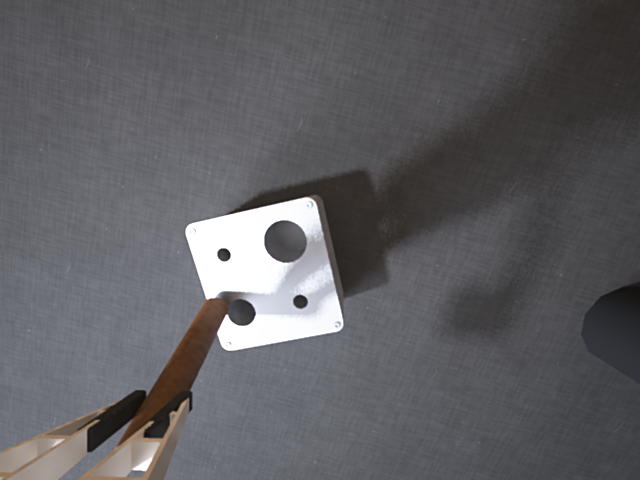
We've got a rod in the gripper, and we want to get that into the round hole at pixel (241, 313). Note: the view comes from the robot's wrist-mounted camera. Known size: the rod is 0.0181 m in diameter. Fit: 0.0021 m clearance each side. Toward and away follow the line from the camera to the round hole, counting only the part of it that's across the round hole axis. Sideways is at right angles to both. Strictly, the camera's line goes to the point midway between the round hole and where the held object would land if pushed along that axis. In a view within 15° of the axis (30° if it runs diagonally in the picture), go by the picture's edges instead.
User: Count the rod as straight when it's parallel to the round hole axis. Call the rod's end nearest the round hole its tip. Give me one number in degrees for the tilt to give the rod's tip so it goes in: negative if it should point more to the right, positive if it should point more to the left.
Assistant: -13°
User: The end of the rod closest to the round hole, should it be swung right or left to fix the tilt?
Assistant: It should be swung right.
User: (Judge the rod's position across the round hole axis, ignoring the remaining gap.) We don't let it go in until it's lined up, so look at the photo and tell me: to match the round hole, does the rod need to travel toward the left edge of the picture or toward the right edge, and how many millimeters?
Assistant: Toward the right edge, 16.9 mm
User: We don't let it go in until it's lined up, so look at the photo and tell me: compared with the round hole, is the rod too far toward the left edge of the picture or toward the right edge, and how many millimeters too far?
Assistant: Toward the left edge, 16.9 mm
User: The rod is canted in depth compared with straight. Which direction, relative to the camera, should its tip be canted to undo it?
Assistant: Away from the camera
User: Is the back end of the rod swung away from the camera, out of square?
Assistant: Yes
